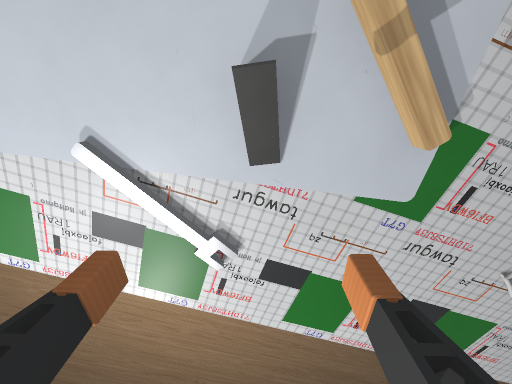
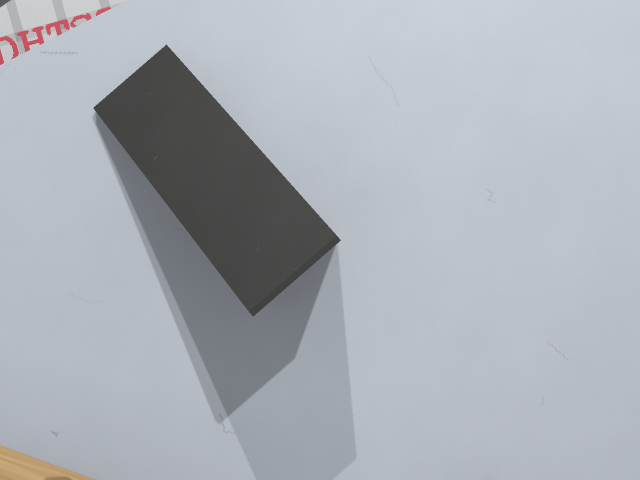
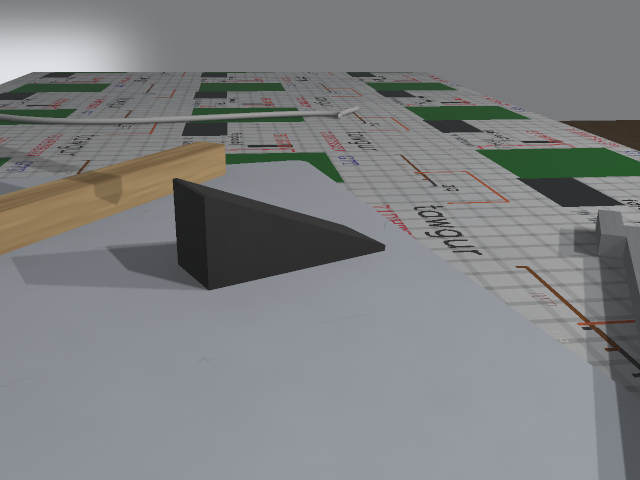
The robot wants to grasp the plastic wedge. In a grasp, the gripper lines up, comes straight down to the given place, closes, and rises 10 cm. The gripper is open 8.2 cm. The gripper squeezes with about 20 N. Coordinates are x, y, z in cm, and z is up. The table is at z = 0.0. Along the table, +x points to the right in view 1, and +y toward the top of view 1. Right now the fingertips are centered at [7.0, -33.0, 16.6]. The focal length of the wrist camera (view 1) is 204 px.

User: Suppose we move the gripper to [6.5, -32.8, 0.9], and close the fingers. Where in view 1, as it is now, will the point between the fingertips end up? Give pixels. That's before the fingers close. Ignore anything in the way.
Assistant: [246, 156]

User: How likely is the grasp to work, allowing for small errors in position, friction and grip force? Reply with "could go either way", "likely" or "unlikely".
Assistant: could go either way

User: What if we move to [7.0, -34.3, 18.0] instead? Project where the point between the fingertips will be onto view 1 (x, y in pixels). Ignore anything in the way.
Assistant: [229, 329]

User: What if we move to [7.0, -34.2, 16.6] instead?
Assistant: [234, 291]
